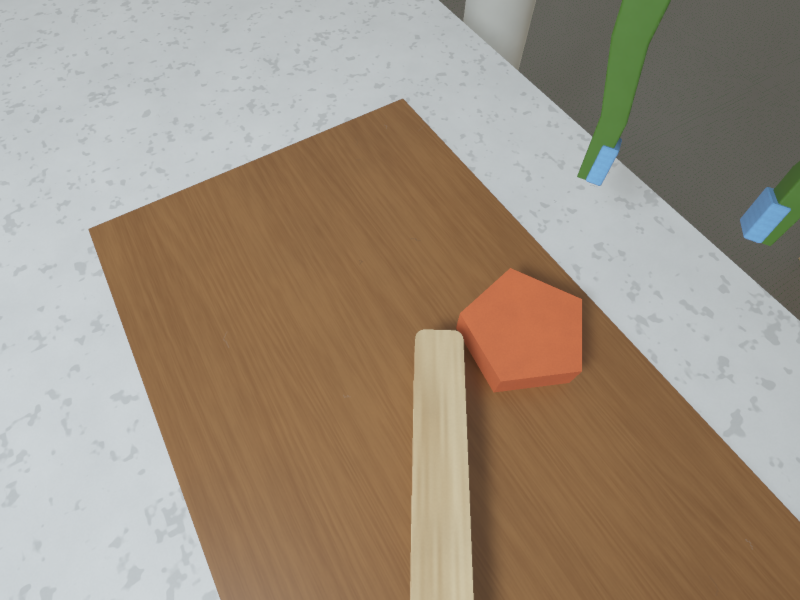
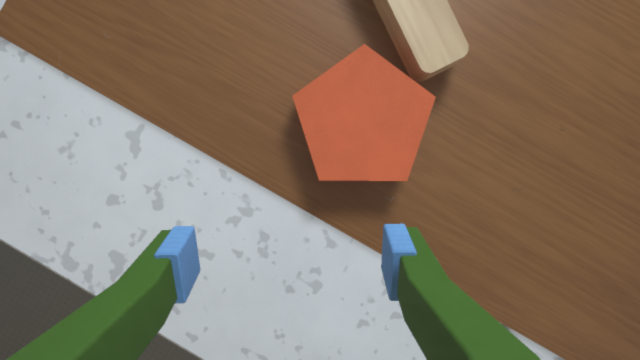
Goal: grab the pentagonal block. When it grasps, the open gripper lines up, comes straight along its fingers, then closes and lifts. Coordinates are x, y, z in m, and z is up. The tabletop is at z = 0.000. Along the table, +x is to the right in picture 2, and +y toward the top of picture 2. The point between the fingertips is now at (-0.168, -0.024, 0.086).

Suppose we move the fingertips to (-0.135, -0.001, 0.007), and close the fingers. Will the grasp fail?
No

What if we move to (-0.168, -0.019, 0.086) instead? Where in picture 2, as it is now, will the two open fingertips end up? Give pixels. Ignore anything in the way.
(198, 231) and (382, 229)

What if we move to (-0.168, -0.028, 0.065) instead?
(214, 245) and (373, 244)

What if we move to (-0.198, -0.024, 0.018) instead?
(178, 221) and (300, 220)

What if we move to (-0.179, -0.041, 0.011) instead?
(221, 252) and (338, 250)
